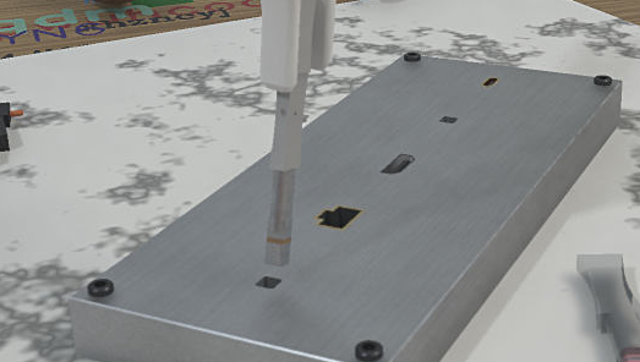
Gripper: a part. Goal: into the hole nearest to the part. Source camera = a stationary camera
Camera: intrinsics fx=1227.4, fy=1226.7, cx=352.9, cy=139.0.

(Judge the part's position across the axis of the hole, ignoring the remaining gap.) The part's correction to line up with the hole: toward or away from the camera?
Away

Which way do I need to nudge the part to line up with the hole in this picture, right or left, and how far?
Left, 2 mm

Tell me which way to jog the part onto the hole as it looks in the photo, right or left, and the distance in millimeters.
Left, 2 millimeters

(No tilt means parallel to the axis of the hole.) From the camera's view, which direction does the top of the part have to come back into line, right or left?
Left

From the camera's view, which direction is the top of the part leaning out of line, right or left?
Right

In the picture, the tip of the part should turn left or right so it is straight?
right

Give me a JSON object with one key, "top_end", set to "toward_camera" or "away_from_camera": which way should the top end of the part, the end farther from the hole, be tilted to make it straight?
{"top_end": "toward_camera"}
